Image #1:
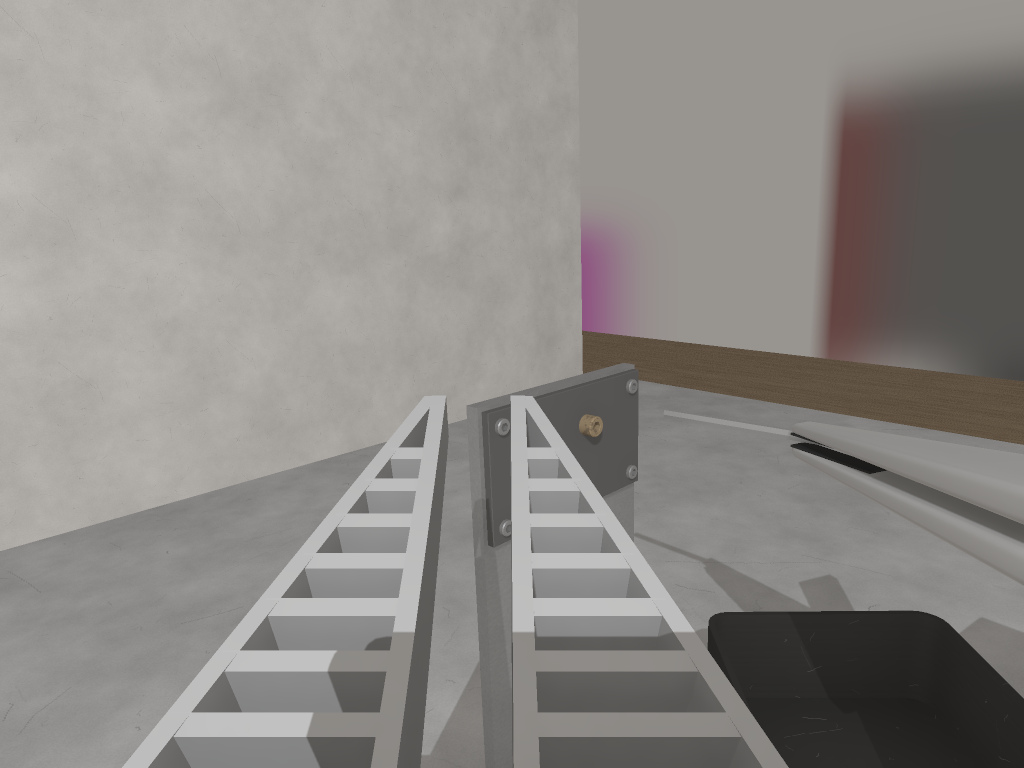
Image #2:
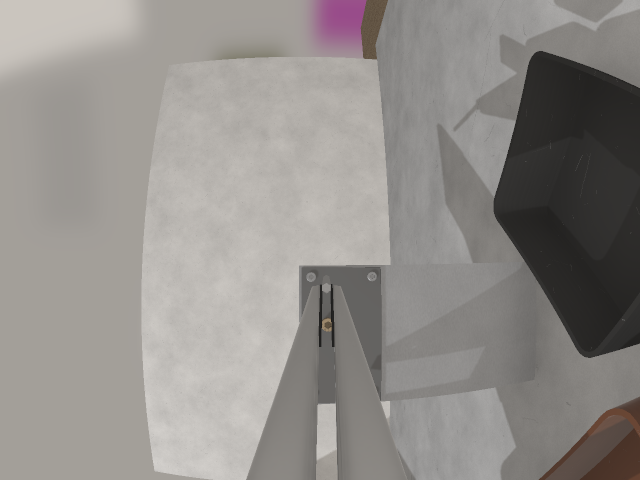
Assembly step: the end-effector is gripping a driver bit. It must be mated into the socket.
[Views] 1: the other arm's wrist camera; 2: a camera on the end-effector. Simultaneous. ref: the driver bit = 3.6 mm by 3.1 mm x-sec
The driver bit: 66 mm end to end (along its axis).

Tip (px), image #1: (665, 413)
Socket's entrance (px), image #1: (597, 427)
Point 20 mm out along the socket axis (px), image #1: (642, 437)
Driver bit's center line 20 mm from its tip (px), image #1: (710, 421)
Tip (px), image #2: (326, 278)
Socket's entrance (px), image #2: (328, 324)
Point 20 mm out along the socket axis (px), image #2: (330, 328)
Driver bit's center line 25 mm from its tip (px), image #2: (326, 280)
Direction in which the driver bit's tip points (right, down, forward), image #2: [0.02, 0.06, 1.00]
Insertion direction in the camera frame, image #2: [-0.04, 0.15, 0.99]
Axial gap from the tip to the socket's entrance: 11.8 mm
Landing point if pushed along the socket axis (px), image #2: (325, 279)
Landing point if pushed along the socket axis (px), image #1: (639, 408)
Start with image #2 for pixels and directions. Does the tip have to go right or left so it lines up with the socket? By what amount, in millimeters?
1.6 mm right
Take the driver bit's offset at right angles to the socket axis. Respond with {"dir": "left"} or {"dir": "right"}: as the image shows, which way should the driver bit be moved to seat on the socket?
{"dir": "right"}
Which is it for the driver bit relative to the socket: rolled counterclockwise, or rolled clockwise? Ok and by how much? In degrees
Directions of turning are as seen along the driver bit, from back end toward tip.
Can't tell exactly from this view: probably between 16° clockwise and 20° counterclockwise. I'd look again from closer, or from another side.
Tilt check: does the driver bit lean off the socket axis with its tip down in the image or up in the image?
Up
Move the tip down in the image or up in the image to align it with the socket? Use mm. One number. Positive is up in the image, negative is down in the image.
-25.7
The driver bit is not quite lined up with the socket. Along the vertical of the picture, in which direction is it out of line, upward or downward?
Upward
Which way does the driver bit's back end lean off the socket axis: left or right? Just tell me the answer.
Left
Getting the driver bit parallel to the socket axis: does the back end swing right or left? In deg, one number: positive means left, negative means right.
-3
